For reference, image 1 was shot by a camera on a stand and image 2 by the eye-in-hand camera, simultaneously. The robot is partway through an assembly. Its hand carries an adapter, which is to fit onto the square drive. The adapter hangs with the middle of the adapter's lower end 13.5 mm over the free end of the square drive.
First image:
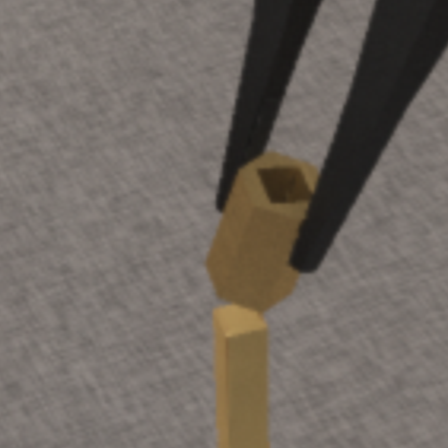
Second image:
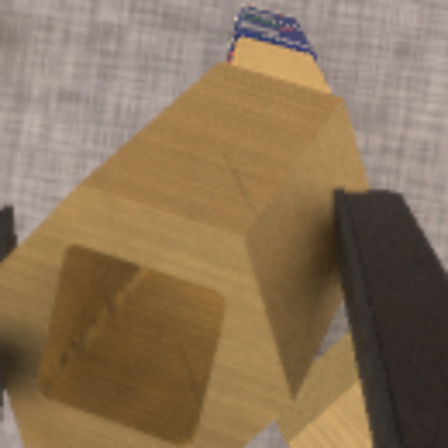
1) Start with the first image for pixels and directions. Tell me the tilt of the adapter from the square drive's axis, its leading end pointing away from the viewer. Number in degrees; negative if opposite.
7
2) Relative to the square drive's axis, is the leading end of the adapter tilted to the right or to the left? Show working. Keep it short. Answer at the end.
Leading end at [248, 279]
30 mm back along its center line: [276, 207]
If it were straight, that would be at [246, 195]
The difference has a component of 29.7 px to the right
At about 3.67 px/mm, that's 29.7 / 3.67 = 8.1 mm
Its rear end leans asin(8.1 / 30) = 16° that way, so its leading end points to the left
So: left
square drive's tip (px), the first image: [240, 314]
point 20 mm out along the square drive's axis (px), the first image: [239, 260]
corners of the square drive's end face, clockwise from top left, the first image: [216, 306], [251, 298], [263, 321], [228, 329]
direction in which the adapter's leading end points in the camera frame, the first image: [-0.22, 0.70, 0.68]
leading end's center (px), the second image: [256, 181]
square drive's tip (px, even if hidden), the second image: [272, 145]
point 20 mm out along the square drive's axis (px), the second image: [274, 174]
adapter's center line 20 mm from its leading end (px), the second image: [200, 254]
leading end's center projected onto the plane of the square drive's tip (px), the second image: [256, 161]
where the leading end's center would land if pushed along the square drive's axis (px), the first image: [248, 314]
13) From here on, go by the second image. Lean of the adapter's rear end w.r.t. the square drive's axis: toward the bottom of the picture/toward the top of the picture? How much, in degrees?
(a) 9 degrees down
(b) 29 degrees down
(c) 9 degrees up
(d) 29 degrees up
a
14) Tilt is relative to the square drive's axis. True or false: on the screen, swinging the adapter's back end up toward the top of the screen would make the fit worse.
False
